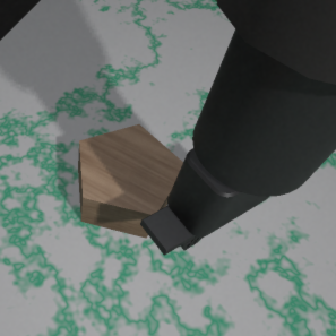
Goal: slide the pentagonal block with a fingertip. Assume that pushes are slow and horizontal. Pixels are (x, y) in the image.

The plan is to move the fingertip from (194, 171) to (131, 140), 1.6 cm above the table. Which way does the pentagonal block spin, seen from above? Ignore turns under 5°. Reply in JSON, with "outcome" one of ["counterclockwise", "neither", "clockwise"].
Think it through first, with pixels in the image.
In the image, it goes mostly left.
The center of mass is at (125, 180).
The push's line passes above the center of mass.
Pushing left, above the center of mass, turns it counterclockwise.
Answer: {"outcome": "counterclockwise"}
